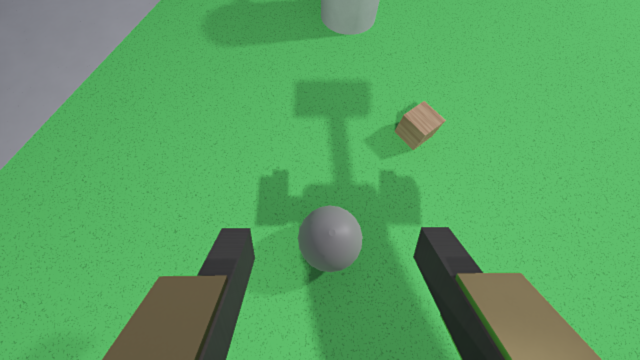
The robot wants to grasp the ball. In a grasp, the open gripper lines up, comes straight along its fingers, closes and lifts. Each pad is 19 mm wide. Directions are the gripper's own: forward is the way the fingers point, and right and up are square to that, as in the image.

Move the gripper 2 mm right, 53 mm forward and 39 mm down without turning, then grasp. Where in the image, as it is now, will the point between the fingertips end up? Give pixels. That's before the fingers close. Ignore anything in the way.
(330, 230)

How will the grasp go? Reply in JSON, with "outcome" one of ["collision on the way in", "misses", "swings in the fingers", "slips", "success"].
{"outcome": "success"}

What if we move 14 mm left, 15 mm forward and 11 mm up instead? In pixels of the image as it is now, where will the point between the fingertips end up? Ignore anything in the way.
(306, 205)

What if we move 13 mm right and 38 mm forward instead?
(351, 198)
